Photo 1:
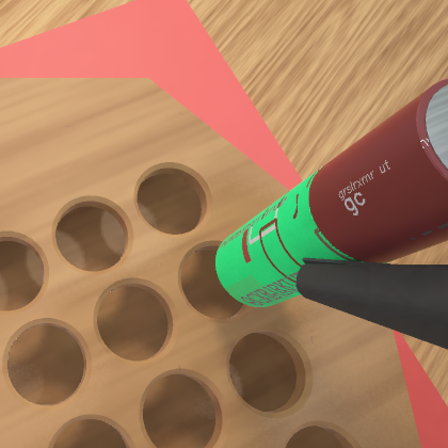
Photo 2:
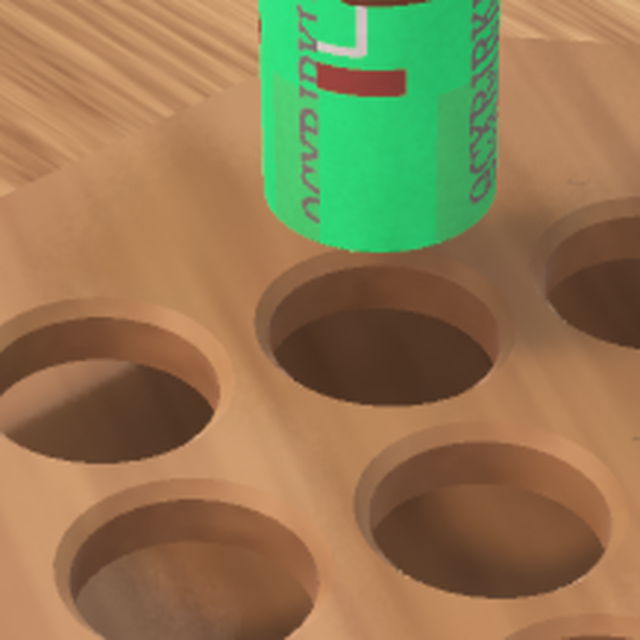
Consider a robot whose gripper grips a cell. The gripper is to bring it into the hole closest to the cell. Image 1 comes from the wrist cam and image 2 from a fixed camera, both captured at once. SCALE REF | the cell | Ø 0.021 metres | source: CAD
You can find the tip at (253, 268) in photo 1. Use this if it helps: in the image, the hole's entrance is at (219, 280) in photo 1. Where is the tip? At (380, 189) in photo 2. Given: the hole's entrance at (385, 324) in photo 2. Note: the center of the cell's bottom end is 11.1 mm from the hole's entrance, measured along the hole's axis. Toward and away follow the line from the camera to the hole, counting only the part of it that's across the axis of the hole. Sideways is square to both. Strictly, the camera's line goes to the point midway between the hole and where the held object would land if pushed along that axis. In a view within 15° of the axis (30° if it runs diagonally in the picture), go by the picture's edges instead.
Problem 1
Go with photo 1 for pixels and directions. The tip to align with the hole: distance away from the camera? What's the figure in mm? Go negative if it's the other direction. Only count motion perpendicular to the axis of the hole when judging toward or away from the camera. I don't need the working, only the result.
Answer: -5.1

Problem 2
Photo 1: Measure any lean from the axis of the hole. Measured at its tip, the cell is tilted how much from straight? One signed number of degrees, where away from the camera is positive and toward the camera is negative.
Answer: -3°

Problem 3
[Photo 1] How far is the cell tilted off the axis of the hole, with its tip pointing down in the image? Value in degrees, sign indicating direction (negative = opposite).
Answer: 2

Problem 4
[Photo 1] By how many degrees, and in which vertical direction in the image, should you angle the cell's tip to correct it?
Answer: 2° up

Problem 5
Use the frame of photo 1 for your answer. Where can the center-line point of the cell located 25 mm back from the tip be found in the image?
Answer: (306, 239)

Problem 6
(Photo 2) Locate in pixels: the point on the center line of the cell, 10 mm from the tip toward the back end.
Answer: (379, 91)

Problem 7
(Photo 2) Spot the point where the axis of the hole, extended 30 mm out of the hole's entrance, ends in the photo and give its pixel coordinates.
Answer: (399, 39)

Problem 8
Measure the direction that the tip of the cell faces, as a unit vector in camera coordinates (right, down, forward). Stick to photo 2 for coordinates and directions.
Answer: [0.01, 0.69, 0.72]

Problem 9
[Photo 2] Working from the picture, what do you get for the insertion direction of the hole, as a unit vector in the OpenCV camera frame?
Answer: [-0.04, 0.67, 0.75]

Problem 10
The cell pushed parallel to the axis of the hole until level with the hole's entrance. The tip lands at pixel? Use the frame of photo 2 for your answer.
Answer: (375, 290)

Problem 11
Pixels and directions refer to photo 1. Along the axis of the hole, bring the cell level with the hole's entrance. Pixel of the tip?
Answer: (235, 276)
